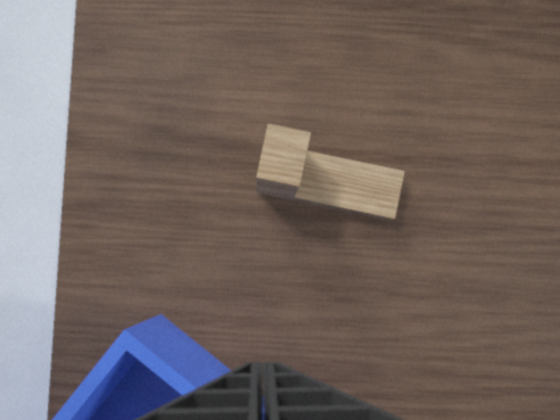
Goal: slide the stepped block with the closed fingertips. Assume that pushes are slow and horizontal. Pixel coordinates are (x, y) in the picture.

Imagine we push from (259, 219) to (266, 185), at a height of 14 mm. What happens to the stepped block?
It slides, and turns clockwise by about 10° (seen from above).
